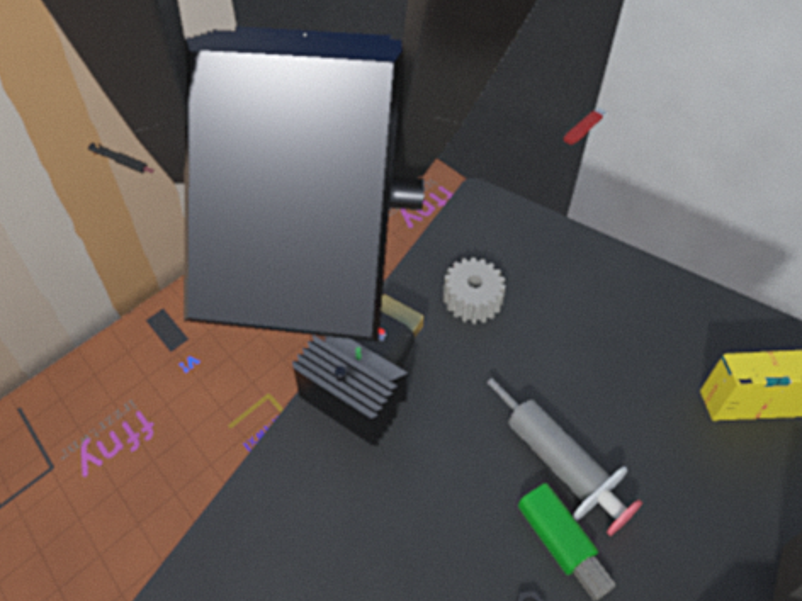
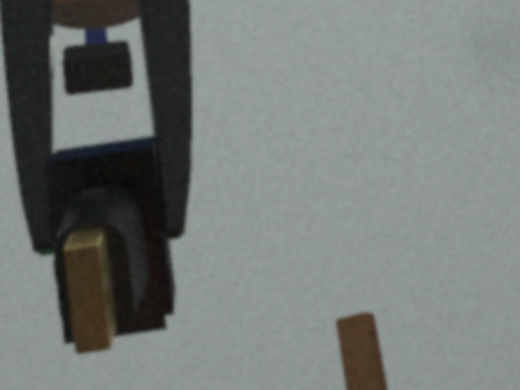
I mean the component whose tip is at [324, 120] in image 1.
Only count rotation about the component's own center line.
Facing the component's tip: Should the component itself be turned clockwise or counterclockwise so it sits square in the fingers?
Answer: Clockwise

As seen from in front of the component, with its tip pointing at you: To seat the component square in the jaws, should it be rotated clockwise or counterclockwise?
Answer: Clockwise

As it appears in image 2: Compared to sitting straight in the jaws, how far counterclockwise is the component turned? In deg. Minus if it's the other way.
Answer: 4
